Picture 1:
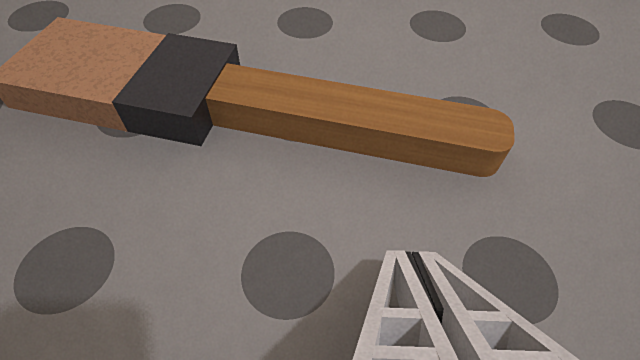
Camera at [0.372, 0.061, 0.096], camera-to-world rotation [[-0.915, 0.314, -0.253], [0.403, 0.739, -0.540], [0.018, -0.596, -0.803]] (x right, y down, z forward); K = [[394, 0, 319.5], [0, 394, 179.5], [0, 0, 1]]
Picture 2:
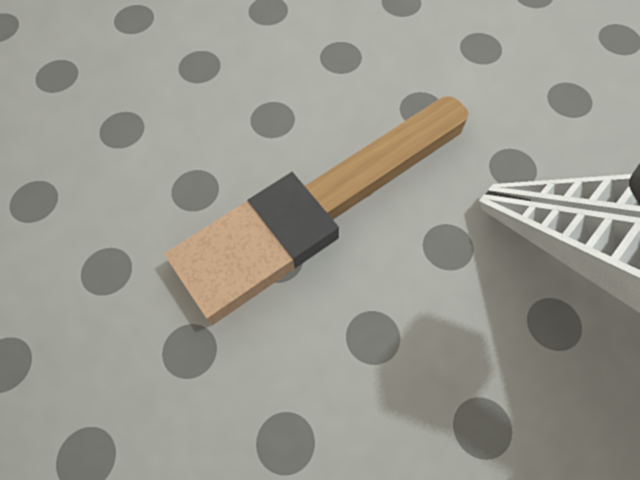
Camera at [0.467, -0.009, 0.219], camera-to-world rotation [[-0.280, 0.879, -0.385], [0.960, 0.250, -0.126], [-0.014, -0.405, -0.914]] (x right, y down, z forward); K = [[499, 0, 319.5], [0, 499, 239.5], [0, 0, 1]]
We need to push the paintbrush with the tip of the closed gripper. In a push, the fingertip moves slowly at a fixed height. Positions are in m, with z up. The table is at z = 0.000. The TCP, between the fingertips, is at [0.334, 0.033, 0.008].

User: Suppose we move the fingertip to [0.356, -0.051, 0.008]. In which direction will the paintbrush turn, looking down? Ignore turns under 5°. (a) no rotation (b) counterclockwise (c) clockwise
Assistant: b
